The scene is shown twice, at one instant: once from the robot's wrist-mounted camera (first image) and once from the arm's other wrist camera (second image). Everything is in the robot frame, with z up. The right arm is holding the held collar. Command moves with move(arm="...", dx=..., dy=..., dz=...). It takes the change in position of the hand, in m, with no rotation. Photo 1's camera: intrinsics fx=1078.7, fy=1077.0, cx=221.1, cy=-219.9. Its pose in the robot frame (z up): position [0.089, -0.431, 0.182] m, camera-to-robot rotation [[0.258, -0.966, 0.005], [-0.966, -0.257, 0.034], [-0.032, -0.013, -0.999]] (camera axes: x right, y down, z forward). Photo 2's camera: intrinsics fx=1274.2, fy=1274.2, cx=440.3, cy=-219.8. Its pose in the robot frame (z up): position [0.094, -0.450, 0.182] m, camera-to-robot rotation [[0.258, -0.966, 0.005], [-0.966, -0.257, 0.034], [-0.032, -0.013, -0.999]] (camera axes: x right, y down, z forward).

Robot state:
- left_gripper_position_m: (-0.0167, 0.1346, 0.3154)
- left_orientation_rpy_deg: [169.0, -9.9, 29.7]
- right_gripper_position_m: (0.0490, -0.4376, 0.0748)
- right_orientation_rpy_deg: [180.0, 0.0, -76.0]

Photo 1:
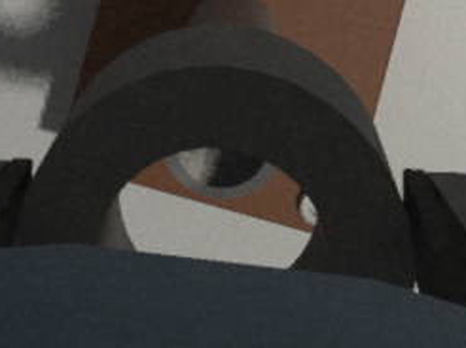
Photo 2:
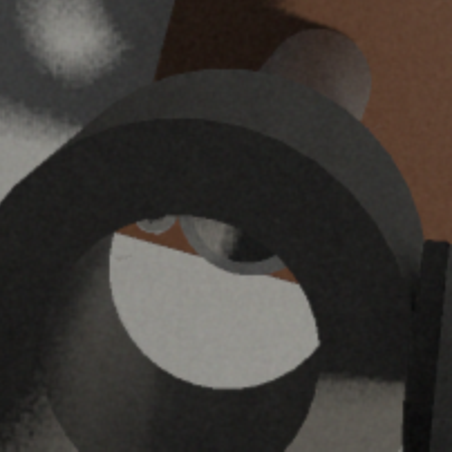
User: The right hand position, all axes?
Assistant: (0.0490, -0.4376, 0.0748)
